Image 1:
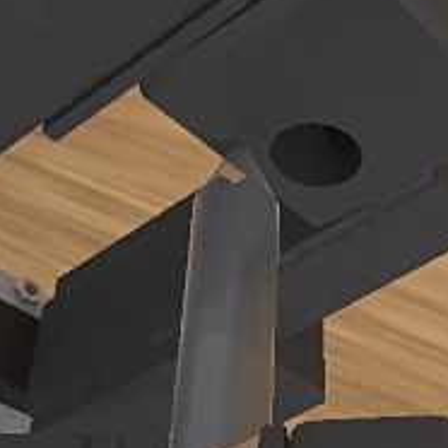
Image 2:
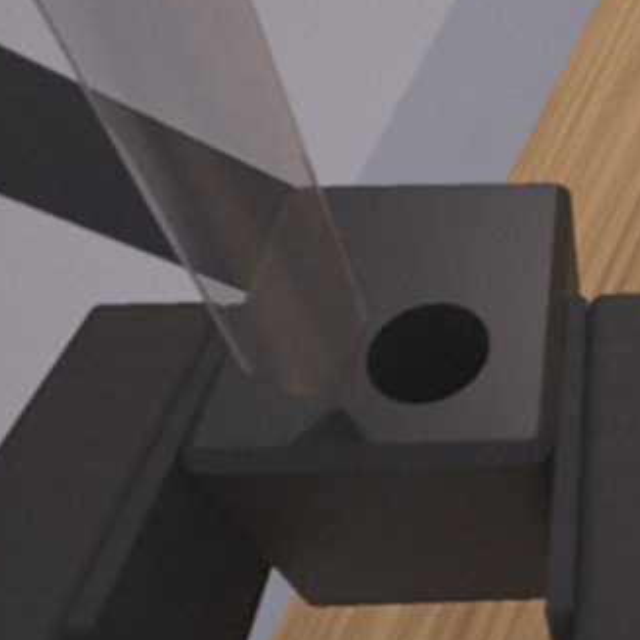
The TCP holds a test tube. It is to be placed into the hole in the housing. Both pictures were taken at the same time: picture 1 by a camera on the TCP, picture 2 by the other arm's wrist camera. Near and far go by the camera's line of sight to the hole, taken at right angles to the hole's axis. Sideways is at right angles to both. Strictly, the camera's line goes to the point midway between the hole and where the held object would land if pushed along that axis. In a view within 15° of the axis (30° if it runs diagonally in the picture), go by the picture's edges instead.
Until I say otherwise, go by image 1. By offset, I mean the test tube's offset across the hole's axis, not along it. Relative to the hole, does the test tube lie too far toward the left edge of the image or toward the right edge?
It lies too far toward the left edge.

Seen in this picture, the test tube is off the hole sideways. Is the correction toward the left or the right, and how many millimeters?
Toward the right, 8.4 mm

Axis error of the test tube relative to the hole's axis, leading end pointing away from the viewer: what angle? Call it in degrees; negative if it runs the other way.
+2

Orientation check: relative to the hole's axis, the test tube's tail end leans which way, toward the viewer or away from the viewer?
toward

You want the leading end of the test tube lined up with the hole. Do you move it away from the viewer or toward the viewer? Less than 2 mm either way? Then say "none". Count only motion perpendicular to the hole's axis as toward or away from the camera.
none

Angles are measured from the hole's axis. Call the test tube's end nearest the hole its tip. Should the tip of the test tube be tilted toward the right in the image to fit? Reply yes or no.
yes

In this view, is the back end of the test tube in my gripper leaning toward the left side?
No

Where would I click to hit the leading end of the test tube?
(240, 154)

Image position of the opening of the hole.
(316, 156)

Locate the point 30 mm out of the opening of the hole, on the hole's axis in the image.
(301, 379)

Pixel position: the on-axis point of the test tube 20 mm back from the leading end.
(231, 296)

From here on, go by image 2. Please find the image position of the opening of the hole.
(429, 350)

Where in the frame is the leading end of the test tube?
(332, 396)

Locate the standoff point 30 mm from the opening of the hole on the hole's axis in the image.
(329, 61)

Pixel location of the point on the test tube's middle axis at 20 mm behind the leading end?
(248, 214)

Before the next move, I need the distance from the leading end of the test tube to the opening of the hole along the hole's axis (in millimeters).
1.7

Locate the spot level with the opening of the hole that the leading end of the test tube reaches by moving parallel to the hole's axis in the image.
(337, 407)

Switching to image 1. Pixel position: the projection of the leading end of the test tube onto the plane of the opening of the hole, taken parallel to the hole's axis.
(242, 143)

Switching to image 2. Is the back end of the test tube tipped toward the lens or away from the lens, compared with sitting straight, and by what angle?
Away from the lens, 2°

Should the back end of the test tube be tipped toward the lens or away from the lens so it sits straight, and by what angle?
Toward the lens, 2°

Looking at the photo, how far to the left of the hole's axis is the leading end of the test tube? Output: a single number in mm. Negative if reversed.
+8.3

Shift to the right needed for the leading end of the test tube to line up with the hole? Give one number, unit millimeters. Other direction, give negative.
+8.3

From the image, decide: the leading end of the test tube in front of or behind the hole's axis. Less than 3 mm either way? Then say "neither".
neither

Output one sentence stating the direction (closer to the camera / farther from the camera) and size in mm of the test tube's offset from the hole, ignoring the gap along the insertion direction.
The test tube is 1.5 mm closer to the camera.
